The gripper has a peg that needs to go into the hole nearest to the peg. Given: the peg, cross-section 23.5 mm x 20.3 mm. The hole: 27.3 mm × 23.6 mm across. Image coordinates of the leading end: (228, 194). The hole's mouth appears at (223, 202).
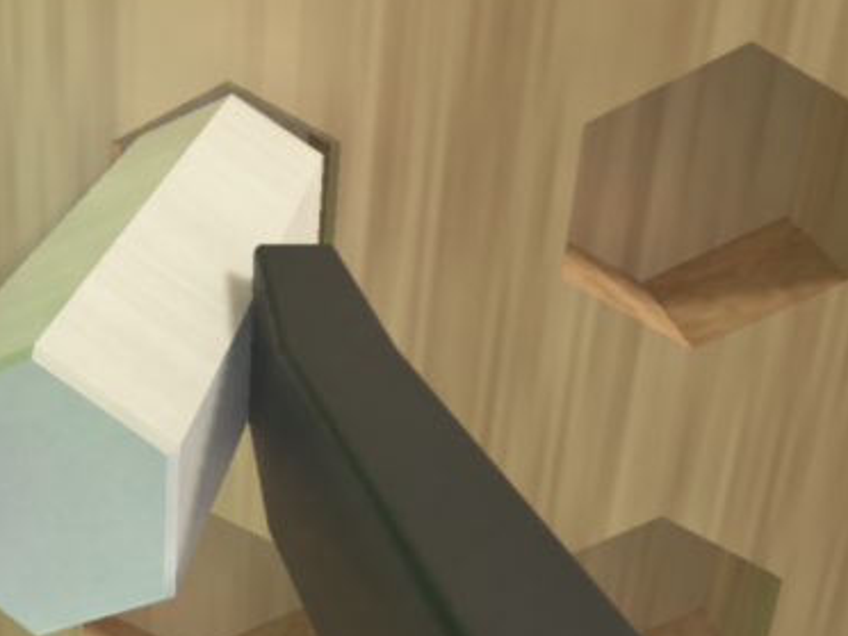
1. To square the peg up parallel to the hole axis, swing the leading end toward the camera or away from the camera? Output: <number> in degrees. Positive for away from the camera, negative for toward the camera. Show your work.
Leading end at (228, 194)
50 mm back along its center line: (93, 405)
If it were straight, that would be at (285, 462)
The difference has a component of 72.4 px toward the camera
At about 10.85 px/mm, that's 72.4 / 10.85 = 6.7 mm
Its back end leans asin(6.7 / 50) = 8° that way, so its leading end points away from the camera
So: -8
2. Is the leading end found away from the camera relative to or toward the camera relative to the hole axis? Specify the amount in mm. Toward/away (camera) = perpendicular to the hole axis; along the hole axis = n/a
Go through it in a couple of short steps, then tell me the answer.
Leading end at (228, 194), hole at (223, 202)
Gap along the axis ≈ 3.4 mm
Pushed straight in, it lands at (225, 181)
Its miss has a component of 20.0 px toward the camera
Scale that way ≈ 8.01 px/mm
Offset = 20.0 / 8.01 = 2.5 mm
So: Toward, 2.5 mm
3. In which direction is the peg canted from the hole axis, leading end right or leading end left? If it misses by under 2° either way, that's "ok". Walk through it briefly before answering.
Leading end at (228, 194)
50 mm back along its center line: (93, 405)
If it were straight, that would be at (285, 462)
The difference has a component of 176.4 px left
At about 12.81 px/mm, that's 176.4 / 12.81 = 13.8 mm
Its back end leans asin(13.8 / 50) = 16° that way, so its leading end points right
So: Right
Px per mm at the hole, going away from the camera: 8.0
